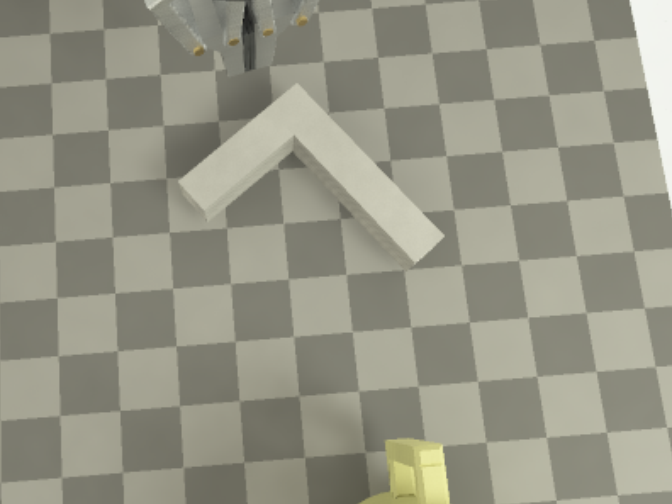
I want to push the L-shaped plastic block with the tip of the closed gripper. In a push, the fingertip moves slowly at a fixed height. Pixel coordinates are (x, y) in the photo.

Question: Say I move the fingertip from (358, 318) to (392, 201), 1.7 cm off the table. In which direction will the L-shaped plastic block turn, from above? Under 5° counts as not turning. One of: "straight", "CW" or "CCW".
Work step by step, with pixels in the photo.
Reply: In the photo, it goes mostly up.
The center of mass is at (310, 173).
The push's line passes right of the center of mass.
Pushing up, right of the center of mass, turns it counterclockwise.
Answer: CCW
